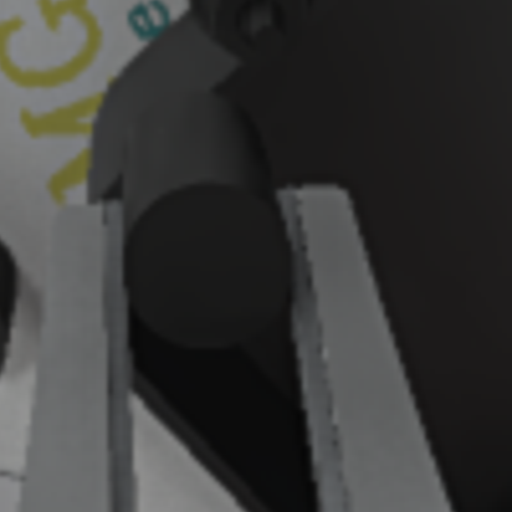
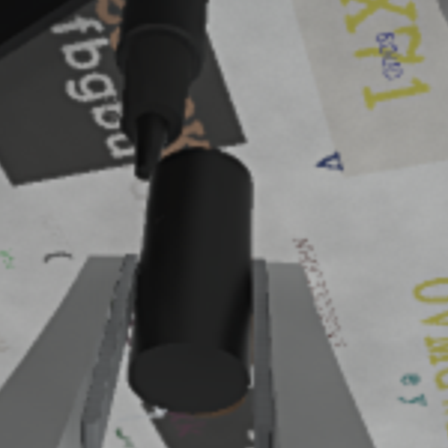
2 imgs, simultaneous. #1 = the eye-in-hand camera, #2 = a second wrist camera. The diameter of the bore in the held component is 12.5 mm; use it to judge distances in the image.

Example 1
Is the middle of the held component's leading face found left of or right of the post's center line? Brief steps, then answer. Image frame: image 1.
Leading end at (193, 159), post at (267, 41)
Gap along the axis ≈ 10.7 mm
Pushed straight on, it lands at (190, 131)
Its miss has a component of 77.6 px left
Scale that way ≈ 9.35 px/mm
Offset = 77.6 / 9.35 = 8.3 mm
Answer: left
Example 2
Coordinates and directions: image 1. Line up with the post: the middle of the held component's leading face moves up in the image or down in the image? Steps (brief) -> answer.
Leading end at (193, 159), post at (267, 41)
Gap along the axis ≈ 10.7 mm
Pushed straight on, it lands at (190, 131)
Its miss has a component of 89.6 px down in the image
Scale that way ≈ 9.15 px/mm
Offset = 89.6 / 9.15 = 9.8 mm
Answer: up
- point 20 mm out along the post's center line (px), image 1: (284, 85)
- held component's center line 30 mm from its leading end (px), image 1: (207, 257)
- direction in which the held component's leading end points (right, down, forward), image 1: [-0.04, -0.13, 0.99]
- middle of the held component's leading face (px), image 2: (201, 183)
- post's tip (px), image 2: (145, 173)
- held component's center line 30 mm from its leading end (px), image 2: (189, 364)
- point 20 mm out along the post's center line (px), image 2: (133, 275)
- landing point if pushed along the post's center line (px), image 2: (204, 131)
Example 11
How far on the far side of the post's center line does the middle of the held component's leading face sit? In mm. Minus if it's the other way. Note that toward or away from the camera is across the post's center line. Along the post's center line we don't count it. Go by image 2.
-9.9
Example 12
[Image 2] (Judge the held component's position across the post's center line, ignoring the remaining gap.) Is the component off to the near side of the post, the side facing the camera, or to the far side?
near
